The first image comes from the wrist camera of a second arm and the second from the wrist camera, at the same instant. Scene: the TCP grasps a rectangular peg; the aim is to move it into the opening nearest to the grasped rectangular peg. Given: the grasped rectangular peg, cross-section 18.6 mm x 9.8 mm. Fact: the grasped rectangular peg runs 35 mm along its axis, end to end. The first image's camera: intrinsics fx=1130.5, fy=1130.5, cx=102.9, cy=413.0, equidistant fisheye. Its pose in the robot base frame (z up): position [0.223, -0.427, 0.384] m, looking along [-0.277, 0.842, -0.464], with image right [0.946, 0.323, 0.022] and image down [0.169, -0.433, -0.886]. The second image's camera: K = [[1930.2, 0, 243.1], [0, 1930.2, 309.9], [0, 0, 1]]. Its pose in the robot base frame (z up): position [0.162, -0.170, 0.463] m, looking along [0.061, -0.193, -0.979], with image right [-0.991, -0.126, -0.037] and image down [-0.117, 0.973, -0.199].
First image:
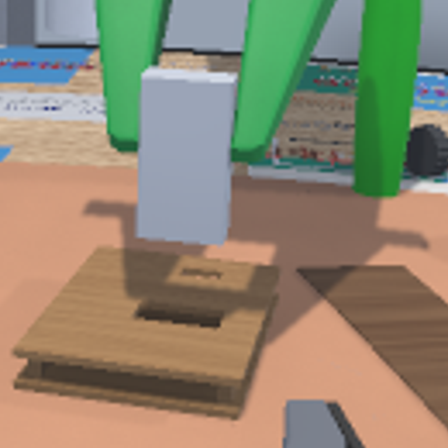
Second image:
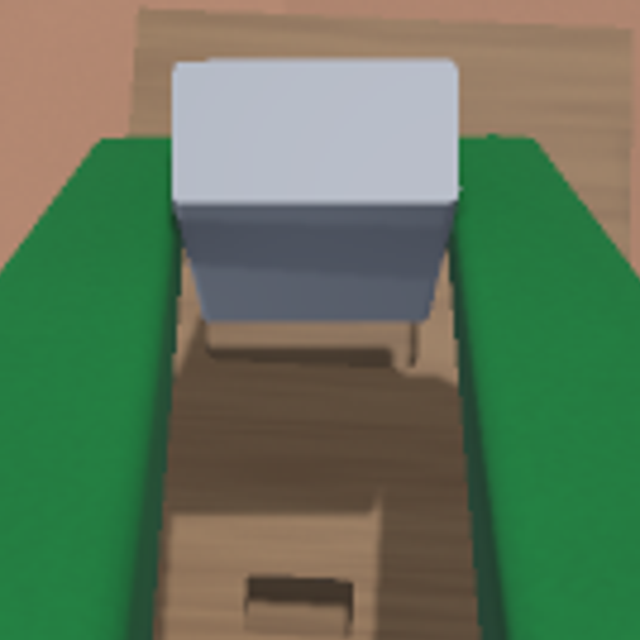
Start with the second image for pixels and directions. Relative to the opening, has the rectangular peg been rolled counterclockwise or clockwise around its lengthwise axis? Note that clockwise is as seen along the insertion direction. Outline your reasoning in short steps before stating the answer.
Across its tip, its midline runs from [203, 265] to [429, 264]
Matched to the opening, that would run from [203, 259] to [429, 270]
So it's rolled about 3° counterclockwise
Final answer: counterclockwise
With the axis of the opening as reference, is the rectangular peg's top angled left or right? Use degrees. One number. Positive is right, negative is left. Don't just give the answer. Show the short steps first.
Tip at [315, 264]
30 mm back along its center line: [314, 152]
If it were straight, that would be at [315, 165]
The difference has a component of 0.7 px left
At about 14.9 px/mm, that's 0.7 / 14.9 = 0.0 mm
Its top leans asin(0.0 / 30) = 0° that way
Final answer: 0
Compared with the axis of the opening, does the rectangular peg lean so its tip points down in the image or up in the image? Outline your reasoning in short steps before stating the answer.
Tip at [315, 264]
30 mm back along its center line: [314, 152]
If it were straight, that would be at [315, 165]
The difference has a component of 13.2 px up in the image
At about 14.36 px/mm, that's 13.2 / 14.36 = 0.9 mm
Its top leans asin(0.9 / 30) = 2° that way, so its tip points down in the image
Final answer: down
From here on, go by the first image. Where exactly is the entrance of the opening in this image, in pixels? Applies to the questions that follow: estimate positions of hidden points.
[179, 314]
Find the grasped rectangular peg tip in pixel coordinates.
[182, 233]
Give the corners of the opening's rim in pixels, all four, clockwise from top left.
[141, 300], [226, 311], [218, 329], [130, 317]
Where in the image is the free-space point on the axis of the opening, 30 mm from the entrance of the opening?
[186, 182]
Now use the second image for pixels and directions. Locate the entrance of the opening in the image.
[313, 308]
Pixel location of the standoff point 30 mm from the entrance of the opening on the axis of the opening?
[313, 230]
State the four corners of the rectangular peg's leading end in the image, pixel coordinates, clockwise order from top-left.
[203, 208], [428, 207], [429, 322], [202, 322]
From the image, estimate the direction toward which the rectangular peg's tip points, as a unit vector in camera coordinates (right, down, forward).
[0.04, 0.23, 0.97]
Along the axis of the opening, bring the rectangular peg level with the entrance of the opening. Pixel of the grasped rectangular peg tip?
[315, 309]
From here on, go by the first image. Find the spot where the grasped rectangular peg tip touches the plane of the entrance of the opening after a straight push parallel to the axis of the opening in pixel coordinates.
[178, 314]
